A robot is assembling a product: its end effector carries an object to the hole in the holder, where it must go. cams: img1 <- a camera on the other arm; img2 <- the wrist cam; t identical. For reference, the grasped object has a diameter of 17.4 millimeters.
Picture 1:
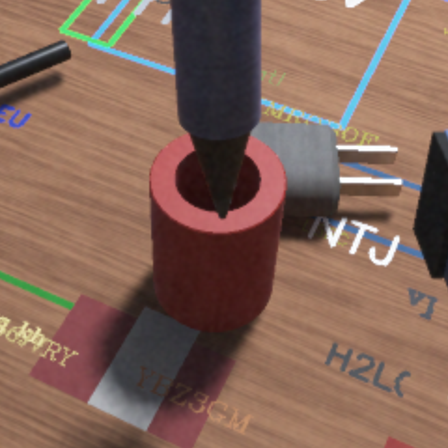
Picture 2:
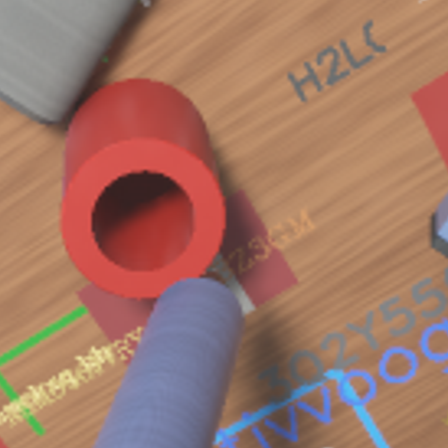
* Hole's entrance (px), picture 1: (217, 178)
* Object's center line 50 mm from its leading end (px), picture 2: (182, 367)
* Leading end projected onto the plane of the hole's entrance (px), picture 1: (221, 233)

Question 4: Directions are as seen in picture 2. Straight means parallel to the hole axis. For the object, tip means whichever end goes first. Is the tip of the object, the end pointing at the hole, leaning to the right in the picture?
Yes

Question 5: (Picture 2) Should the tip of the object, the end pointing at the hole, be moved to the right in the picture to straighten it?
No
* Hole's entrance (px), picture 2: (143, 222)
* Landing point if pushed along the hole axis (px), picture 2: (213, 260)

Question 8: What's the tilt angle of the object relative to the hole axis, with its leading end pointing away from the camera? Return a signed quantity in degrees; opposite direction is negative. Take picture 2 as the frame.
4.8

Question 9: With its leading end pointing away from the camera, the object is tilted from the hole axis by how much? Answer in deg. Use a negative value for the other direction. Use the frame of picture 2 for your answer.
4.8
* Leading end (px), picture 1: (222, 216)
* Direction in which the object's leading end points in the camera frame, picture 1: [0.07, 0.78, 0.62]

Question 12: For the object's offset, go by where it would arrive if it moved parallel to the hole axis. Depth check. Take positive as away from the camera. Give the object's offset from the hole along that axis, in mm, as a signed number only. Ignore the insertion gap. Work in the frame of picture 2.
+10.5

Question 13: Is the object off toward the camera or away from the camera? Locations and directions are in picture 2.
away from the camera
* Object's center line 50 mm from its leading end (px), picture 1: (216, 25)
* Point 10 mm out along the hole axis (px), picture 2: (144, 240)
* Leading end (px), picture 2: (215, 272)
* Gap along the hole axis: 0.0065 m
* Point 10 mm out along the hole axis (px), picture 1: (218, 151)
